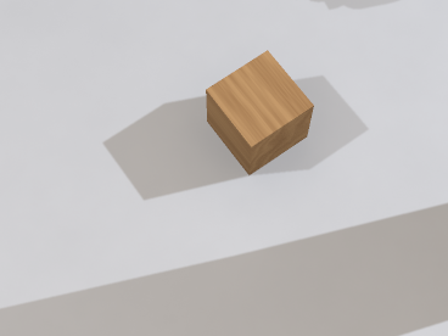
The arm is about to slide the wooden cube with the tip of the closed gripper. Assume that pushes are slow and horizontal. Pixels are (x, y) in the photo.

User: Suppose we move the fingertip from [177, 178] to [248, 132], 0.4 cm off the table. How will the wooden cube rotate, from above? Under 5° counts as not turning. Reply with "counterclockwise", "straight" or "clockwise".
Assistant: straight

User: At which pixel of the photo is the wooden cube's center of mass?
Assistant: [258, 114]
